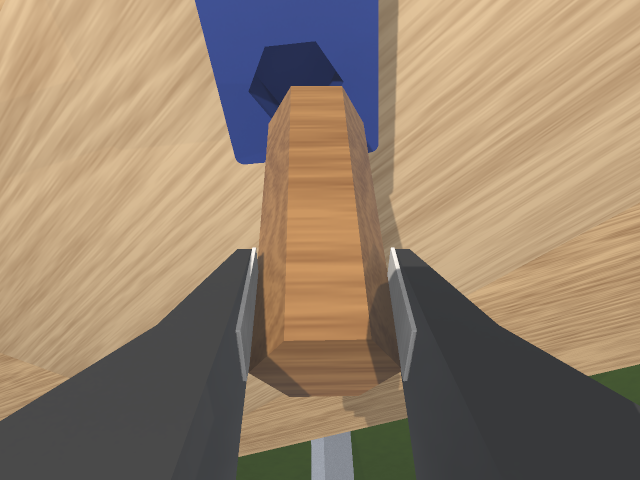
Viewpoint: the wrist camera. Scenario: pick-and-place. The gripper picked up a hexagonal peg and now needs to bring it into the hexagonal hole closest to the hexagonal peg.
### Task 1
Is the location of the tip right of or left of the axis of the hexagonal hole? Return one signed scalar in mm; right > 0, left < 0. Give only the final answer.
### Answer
+7.4

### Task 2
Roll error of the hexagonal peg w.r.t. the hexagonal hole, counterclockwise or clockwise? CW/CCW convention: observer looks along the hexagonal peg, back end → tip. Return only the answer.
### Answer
clockwise

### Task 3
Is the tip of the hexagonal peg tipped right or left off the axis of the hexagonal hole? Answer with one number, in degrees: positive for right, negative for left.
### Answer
0

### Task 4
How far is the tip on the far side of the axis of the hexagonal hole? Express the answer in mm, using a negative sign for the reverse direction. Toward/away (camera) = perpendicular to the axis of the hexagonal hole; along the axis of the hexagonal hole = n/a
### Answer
+6.3

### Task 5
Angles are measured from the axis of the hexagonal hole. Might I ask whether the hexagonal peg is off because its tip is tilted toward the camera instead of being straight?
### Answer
Yes

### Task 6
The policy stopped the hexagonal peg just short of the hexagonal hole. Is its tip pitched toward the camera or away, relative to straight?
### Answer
Its tip is pitched toward the camera.
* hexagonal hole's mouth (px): (295, 86)
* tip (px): (316, 123)
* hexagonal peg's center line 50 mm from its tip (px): (320, 227)
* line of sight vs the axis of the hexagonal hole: 23°
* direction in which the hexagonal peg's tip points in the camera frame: [-0.02, -0.76, 0.65]
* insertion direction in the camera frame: [-0.02, -0.67, 0.74]
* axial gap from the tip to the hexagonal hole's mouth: 16.9 mm
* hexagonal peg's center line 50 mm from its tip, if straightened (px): (320, 210)
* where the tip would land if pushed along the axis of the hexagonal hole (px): (315, 102)
